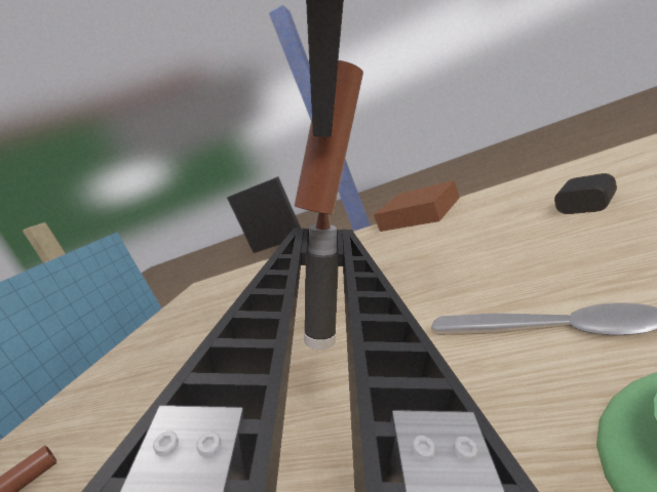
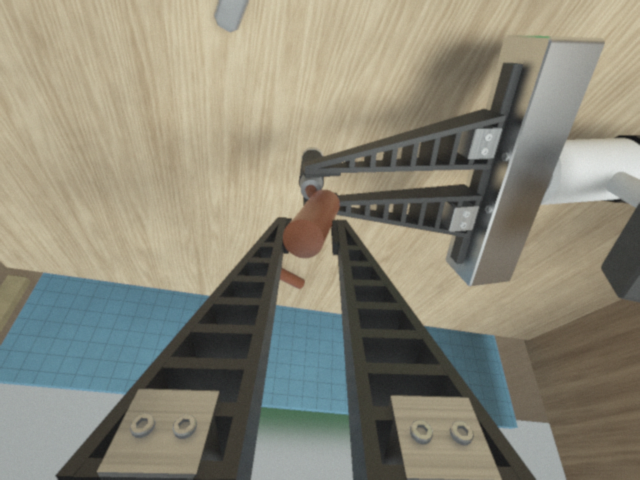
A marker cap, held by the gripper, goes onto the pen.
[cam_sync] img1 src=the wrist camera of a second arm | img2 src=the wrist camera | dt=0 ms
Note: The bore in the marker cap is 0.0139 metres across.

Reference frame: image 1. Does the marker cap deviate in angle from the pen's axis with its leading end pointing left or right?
left
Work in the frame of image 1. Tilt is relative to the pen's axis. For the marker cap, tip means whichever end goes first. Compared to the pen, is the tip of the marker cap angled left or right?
Left.
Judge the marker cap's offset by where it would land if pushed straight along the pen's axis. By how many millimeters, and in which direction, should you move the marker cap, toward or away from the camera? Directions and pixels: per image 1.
7.7 mm away from the camera
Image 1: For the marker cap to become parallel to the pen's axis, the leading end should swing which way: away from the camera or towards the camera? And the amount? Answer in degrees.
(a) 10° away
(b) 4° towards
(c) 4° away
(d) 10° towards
a
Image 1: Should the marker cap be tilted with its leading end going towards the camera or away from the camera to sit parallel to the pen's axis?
away
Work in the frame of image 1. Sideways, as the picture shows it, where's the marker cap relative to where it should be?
Too far left
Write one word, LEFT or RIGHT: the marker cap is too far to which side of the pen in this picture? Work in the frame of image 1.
LEFT
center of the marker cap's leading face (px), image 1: (313, 210)
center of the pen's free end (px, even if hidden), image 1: (323, 211)
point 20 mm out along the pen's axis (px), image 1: (324, 164)
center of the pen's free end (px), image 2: (310, 195)
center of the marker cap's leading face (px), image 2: (324, 204)
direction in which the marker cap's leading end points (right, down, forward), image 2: [0.16, -0.34, 0.92]
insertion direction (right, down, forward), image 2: [0.00, -0.52, 0.85]
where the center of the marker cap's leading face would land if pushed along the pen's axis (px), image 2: (324, 202)
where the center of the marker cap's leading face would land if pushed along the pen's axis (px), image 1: (313, 215)
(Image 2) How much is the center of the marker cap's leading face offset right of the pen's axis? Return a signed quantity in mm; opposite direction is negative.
+7.7
